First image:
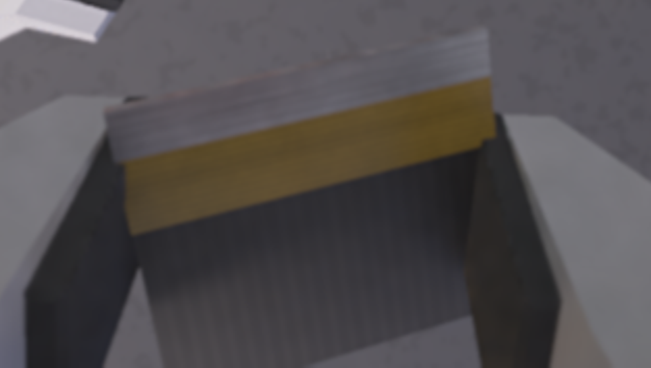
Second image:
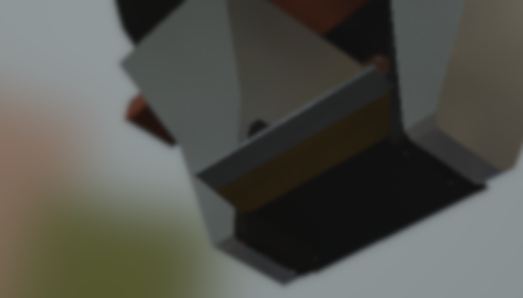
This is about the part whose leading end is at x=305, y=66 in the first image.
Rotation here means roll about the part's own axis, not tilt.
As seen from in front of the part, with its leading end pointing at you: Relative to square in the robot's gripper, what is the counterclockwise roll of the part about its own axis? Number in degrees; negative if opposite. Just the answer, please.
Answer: +10
